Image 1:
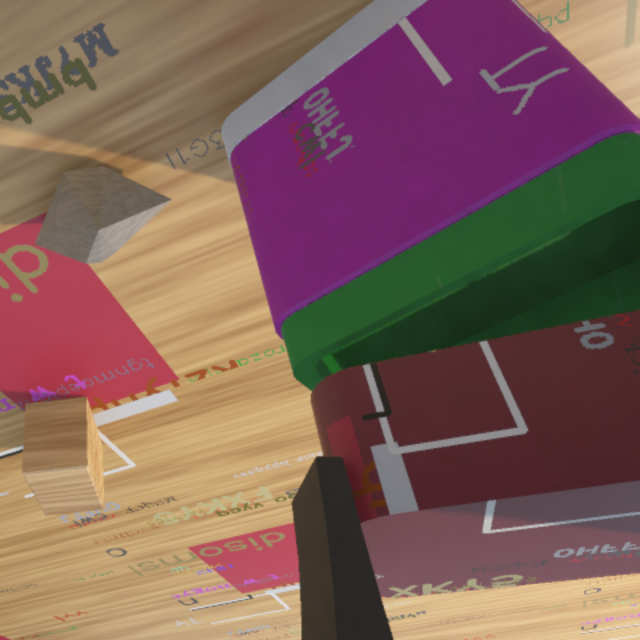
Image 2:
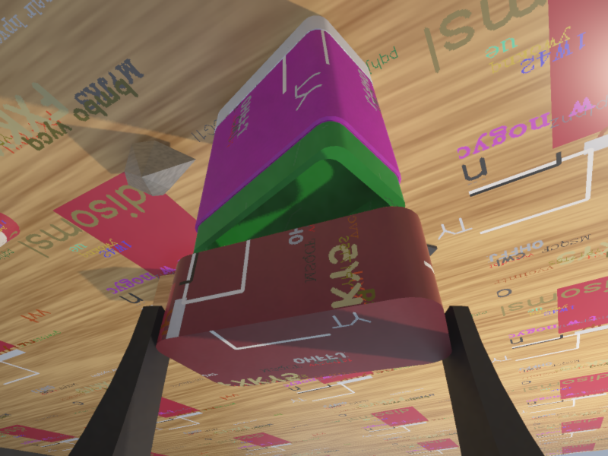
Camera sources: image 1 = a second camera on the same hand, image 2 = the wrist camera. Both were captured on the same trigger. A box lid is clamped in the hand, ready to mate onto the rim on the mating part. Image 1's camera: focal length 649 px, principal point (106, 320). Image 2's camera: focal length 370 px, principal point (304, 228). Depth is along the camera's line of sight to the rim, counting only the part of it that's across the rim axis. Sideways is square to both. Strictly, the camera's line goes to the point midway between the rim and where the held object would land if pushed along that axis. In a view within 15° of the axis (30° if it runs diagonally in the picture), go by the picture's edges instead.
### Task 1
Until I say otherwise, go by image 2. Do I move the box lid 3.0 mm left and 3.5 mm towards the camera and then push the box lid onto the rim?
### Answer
No. Roll the box lid 23.3° counterclockwise, as seen from its tail end. Then make that move, and slide it straight on.
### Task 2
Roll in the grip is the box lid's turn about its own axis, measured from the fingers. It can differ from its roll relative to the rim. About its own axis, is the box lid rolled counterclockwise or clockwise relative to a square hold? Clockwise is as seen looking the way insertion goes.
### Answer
counterclockwise
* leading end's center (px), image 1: (529, 396)
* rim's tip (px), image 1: (491, 329)
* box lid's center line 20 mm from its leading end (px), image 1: (595, 531)
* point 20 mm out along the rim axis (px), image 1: (555, 446)
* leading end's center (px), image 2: (305, 271)
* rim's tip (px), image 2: (292, 233)
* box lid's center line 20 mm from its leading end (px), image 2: (305, 348)
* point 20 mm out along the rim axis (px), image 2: (294, 300)
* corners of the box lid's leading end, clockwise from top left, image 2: (165, 259), (415, 198), (433, 282), (235, 318)
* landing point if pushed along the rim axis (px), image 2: (304, 241)
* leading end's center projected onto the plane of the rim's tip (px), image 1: (500, 343)
